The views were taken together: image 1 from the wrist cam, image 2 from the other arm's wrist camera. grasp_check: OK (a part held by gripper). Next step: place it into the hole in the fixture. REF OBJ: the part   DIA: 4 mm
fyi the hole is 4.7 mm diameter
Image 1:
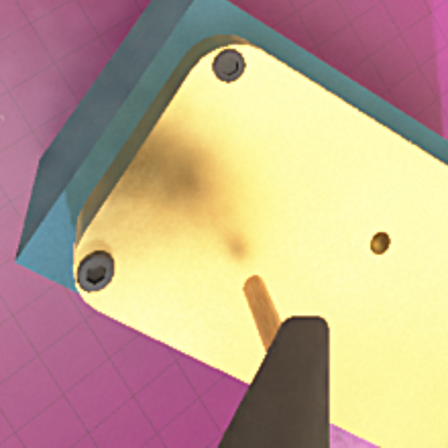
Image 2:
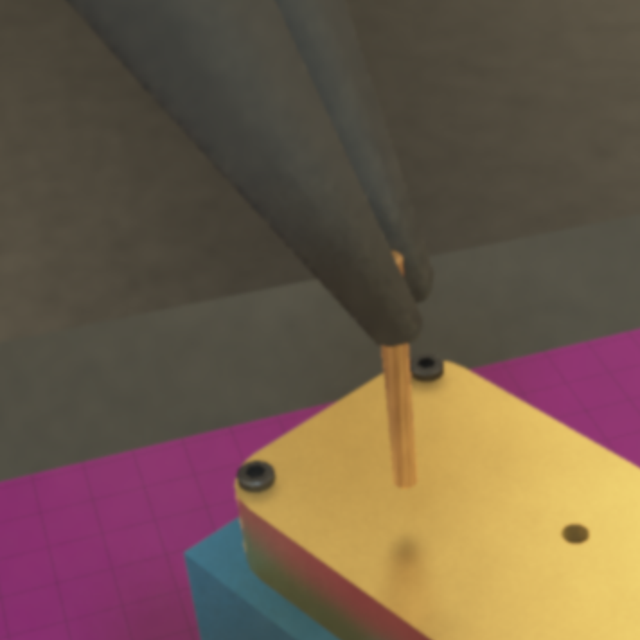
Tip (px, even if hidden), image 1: [253, 285]
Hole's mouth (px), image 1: [380, 243]
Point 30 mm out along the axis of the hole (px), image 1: [442, 310]
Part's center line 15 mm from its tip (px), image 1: [268, 322]
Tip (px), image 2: [405, 482]
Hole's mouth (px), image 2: [575, 533]
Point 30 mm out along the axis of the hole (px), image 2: [584, 389]
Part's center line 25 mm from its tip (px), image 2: [395, 354]
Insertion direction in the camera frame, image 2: [0.00, 0.74, 0.67]
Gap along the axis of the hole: 7.4 mm
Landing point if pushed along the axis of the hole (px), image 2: [407, 515]
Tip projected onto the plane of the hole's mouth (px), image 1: [245, 269]
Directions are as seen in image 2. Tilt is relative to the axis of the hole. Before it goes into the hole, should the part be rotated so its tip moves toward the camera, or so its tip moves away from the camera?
It should be rotated so its tip moves away from the camera.
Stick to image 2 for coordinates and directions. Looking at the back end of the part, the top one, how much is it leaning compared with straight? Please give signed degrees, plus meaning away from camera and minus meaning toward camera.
+3°
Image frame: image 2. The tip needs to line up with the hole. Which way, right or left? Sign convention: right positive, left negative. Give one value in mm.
27.7
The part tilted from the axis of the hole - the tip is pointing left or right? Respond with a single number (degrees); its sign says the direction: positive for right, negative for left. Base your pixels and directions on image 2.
1
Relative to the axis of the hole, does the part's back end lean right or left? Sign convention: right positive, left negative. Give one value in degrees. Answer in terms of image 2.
-1
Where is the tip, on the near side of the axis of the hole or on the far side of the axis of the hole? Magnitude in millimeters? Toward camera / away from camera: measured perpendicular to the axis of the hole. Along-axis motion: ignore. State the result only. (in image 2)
Far side, 4.0 mm
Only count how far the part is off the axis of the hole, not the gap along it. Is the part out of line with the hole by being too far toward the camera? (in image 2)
No
